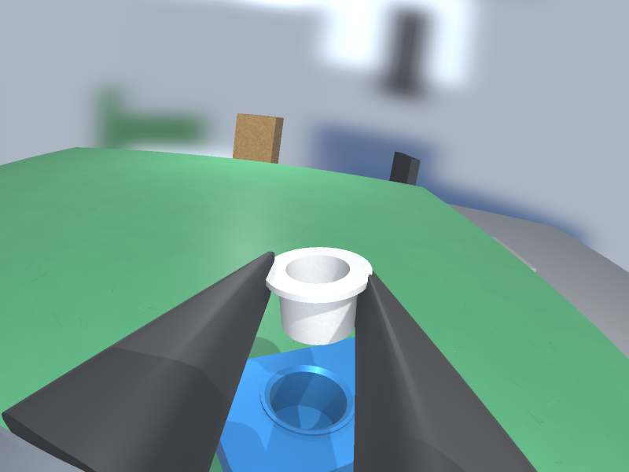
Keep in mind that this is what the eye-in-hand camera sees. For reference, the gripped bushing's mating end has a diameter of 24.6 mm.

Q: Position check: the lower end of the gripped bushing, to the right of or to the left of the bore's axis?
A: Left
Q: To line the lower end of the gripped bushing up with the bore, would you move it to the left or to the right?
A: Right
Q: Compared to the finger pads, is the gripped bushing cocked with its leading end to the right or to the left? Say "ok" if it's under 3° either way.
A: Right
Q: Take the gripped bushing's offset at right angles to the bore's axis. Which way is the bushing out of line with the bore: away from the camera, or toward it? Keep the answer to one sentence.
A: It is out of line away from the camera.
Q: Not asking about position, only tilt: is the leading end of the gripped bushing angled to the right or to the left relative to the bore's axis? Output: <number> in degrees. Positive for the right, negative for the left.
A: 9
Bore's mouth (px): [309, 395]
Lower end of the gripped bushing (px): [318, 321]
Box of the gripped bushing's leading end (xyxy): [281, 302, 355, 345]
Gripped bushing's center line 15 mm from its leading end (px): [318, 282]
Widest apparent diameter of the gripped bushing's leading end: 74 px
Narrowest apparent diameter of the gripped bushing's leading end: 43 px
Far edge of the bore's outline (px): [314, 369]
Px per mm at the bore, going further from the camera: 1.9
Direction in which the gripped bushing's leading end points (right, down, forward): [0.02, 0.94, 0.35]
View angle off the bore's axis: 42°
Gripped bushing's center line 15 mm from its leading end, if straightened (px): [325, 282]
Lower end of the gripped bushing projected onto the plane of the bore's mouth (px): [305, 387]
